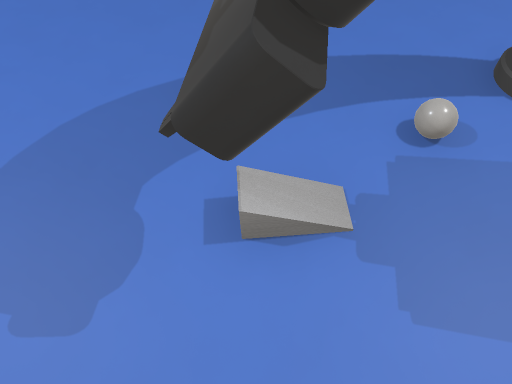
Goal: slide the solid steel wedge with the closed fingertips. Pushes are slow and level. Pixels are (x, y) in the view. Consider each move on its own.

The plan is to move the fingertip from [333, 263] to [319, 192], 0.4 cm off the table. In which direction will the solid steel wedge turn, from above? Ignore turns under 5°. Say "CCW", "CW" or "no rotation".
CCW

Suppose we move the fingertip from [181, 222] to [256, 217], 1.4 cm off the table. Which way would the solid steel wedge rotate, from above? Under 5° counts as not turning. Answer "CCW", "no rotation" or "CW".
CCW

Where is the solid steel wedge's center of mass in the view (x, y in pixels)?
[279, 204]

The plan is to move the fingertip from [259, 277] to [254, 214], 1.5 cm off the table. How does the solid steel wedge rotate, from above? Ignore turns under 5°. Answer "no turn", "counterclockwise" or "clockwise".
clockwise

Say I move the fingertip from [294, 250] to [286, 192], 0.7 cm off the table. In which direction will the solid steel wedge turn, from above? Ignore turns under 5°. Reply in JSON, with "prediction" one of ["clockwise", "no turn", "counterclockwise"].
{"prediction": "counterclockwise"}

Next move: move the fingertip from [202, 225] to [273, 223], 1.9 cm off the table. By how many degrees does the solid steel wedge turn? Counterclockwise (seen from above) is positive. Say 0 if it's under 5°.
34
